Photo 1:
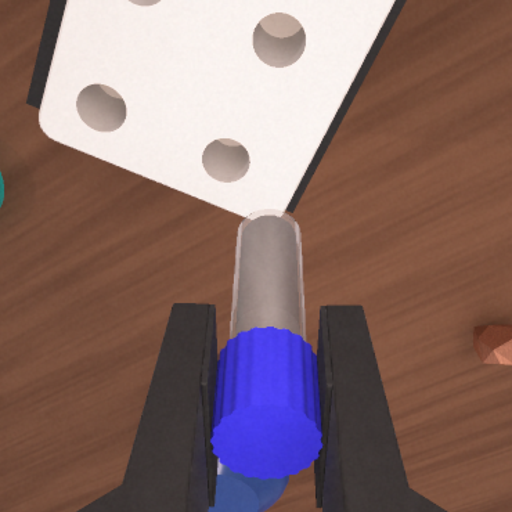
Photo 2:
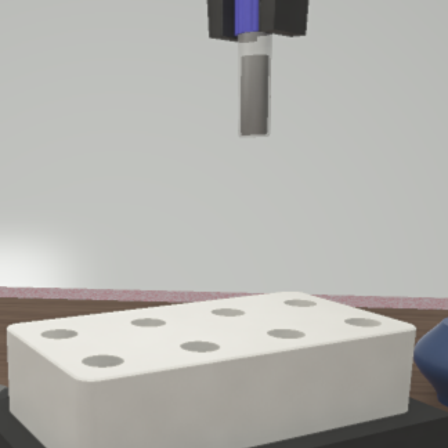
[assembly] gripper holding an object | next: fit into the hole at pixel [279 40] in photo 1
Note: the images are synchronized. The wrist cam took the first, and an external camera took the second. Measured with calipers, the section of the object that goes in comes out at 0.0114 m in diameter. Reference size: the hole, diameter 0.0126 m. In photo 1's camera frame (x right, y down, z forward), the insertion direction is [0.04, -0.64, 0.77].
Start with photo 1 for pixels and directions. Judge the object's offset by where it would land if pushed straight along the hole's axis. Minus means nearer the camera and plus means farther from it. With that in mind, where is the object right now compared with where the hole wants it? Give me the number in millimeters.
+14 mm
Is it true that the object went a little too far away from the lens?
Yes
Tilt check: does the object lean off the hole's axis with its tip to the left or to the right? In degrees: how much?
Left, 2.0°
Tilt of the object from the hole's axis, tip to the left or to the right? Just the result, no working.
Left
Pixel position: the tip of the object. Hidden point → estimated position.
[269, 233]
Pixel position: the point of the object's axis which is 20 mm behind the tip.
[268, 301]
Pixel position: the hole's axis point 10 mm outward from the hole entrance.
[277, 55]
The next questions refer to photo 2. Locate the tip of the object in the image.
[253, 137]
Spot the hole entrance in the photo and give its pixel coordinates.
[228, 312]
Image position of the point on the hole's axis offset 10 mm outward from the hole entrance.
[229, 285]
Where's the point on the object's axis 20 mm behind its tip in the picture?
[254, 79]
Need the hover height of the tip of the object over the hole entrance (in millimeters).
63 mm
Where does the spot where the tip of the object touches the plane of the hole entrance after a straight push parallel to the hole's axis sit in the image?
[246, 305]
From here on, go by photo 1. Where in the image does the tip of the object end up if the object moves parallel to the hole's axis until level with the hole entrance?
[279, 98]
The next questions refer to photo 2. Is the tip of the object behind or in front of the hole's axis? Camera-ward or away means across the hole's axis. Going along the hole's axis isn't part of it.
Behind
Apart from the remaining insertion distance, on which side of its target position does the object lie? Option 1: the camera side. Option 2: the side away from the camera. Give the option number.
2
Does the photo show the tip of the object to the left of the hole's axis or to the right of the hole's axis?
Right
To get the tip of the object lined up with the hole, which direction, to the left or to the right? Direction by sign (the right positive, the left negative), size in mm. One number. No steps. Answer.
-7
